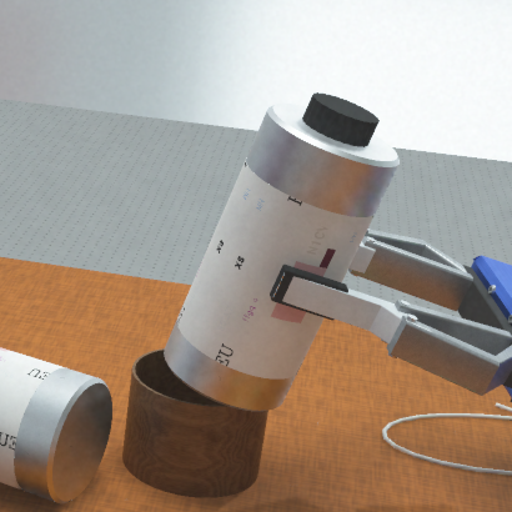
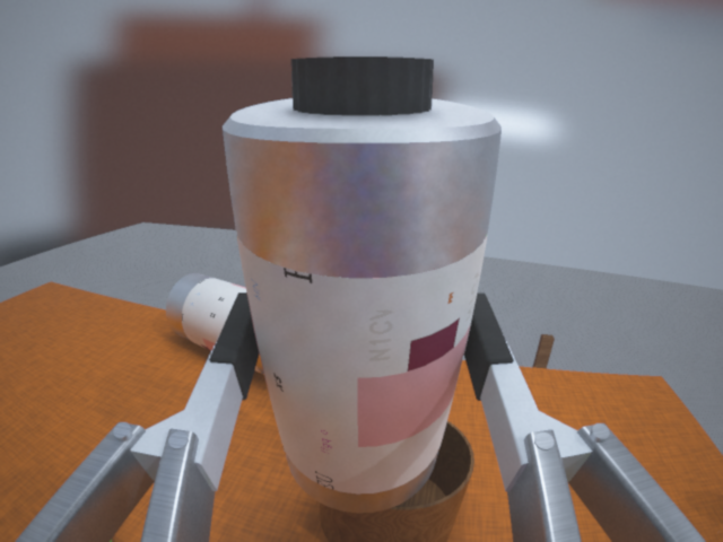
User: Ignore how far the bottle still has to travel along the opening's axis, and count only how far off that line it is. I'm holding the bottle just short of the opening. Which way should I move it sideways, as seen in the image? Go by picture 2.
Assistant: Right.

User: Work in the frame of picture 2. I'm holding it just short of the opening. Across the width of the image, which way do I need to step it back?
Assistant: To the right.

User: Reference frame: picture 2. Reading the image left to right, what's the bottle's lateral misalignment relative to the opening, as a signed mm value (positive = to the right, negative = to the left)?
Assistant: -16.6 mm

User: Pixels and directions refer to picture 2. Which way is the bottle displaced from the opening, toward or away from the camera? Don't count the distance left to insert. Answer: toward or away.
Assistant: toward

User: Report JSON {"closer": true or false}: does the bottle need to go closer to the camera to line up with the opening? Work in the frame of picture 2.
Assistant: {"closer": false}

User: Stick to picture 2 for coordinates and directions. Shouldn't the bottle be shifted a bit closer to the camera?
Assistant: No

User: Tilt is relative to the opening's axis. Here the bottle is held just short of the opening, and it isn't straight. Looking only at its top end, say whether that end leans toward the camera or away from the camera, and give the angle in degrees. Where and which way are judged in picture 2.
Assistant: Toward the camera, 15°

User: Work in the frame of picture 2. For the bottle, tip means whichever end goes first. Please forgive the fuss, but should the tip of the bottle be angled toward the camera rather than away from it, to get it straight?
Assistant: Yes
